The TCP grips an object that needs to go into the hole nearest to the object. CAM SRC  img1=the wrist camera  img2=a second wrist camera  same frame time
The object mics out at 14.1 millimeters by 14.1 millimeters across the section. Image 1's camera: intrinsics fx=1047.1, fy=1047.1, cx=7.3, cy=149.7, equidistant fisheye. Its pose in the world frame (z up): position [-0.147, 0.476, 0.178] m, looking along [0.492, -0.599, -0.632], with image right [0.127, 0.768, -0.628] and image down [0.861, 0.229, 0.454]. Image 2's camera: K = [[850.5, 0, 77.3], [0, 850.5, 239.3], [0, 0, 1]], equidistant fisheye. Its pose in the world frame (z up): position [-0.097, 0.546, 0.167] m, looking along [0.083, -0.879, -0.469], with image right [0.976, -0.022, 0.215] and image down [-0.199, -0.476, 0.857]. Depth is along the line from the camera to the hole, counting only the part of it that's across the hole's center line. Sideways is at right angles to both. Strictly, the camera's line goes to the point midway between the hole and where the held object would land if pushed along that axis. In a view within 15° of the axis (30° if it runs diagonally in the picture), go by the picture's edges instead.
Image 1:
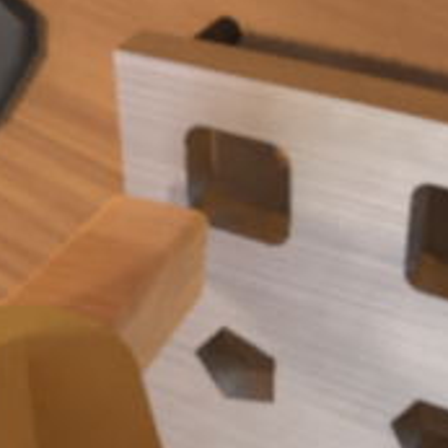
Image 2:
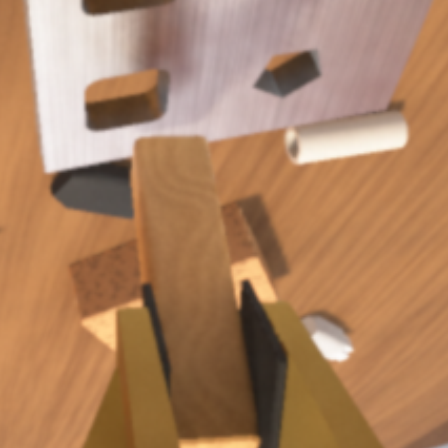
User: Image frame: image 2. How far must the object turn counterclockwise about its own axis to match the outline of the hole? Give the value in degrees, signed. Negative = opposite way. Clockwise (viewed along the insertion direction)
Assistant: 1.9

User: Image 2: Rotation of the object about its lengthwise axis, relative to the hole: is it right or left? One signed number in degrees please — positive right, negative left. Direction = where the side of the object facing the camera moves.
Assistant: 1.9

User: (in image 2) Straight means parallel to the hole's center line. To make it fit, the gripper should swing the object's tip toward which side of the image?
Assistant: Left

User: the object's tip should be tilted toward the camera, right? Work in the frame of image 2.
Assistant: yes

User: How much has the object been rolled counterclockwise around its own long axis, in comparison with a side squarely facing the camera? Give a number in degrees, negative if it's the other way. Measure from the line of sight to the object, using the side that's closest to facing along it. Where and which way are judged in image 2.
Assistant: -9.6

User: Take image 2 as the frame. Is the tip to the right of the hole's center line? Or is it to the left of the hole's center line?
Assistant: right

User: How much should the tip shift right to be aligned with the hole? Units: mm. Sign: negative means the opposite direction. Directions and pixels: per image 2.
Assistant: -4

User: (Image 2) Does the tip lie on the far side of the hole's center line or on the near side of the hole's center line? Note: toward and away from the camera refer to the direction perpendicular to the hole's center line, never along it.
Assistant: far side

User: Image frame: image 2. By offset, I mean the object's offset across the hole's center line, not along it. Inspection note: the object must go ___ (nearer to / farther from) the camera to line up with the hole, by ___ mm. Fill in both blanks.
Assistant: Nearer to, 8 mm
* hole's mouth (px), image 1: (237, 186)
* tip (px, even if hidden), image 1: (158, 247)
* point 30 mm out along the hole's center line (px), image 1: (115, 307)
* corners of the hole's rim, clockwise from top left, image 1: (183, 120), (291, 148), (289, 251), (187, 220)
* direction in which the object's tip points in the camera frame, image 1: [0.48, -0.33, 0.81]
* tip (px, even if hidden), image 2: (168, 160)
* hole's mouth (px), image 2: (127, 101)
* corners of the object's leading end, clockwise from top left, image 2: (136, 136), (204, 135), (198, 182), (133, 184)
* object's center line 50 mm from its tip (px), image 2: (199, 388)
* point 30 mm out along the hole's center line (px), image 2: (169, 235)
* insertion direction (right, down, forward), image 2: [-0.21, -0.86, 0.47]
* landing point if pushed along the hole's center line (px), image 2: (153, 116)
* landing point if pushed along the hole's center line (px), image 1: (198, 208)

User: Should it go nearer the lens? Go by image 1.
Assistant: Yes

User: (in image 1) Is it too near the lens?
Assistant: No
